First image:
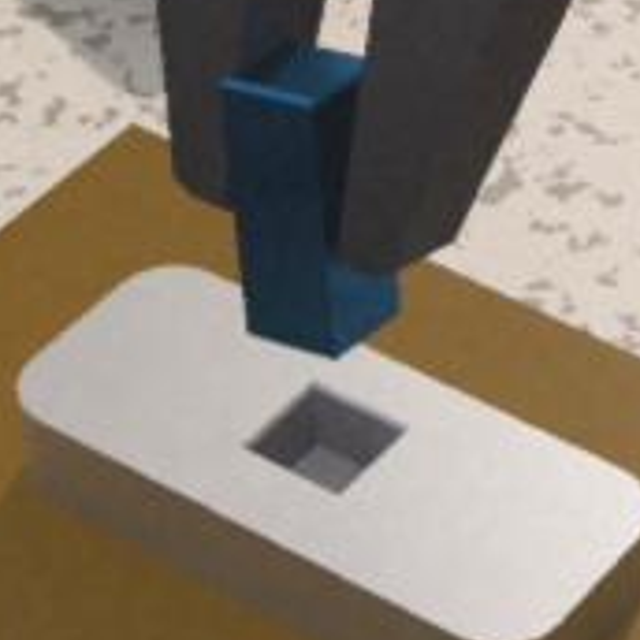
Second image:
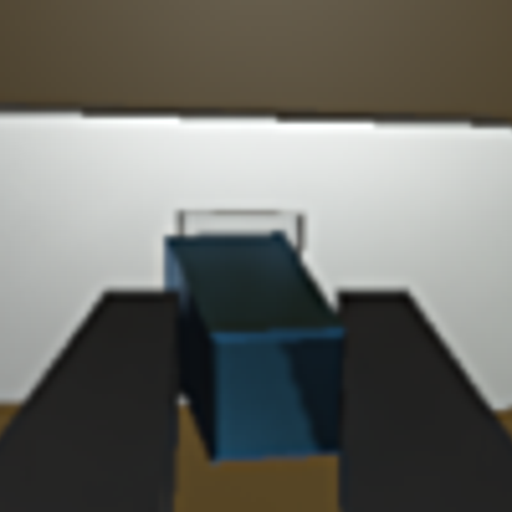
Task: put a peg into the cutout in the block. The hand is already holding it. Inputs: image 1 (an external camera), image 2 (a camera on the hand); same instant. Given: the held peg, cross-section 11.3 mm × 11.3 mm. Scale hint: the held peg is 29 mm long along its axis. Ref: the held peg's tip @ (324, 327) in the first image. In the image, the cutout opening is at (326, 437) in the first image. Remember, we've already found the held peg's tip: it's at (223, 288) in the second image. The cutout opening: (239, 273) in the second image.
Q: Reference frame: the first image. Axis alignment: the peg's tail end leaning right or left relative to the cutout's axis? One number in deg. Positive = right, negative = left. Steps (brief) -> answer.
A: Tip at (324, 327)
20 mm back along its center line: (307, 150)
If it were straight, that would be at (319, 174)
The difference has a component of 11.4 px left
At about 10.16 px/mm, that's 11.4 / 10.16 = 1.1 mm
Its tail end leans asin(1.1 / 20) = 3° that way, so its tip points right
Answer: -3

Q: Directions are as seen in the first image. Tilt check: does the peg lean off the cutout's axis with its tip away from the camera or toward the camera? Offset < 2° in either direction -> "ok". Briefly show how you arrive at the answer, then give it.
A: Tip at (324, 327)
20 mm back along its center line: (307, 150)
If it were straight, that would be at (319, 174)
The difference has a component of 28.1 px away from the camera
At about 6.38 px/mm, that's 28.1 / 6.38 = 4.4 mm
Its tail end leans asin(4.4 / 20) = 13° that way, so its tip points toward the camera
Answer: Toward

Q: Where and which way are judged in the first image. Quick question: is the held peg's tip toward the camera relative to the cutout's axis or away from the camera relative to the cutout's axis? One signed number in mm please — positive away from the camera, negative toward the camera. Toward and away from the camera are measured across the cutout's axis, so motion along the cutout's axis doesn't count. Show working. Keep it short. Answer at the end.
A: Tip at (324, 327), cutout at (326, 437)
Gap along the axis ≈ 17.2 mm
Pushed straight in, it lands at (328, 449)
Its miss has a component of 12.7 px toward the camera
Scale that way ≈ 6.46 px/mm
Offset = 12.7 / 6.46 = 2.0 mm
Answer: -2.0
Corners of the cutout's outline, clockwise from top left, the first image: (247, 446), (314, 383), (405, 427), (338, 492)
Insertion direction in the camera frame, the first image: [-0.01, 0.69, 0.72]
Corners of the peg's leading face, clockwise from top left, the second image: (169, 239), (276, 235), (274, 336), (170, 341)
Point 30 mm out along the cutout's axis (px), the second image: (235, 329)
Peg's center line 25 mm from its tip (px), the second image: (270, 381)
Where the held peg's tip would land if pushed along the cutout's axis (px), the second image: (226, 259)
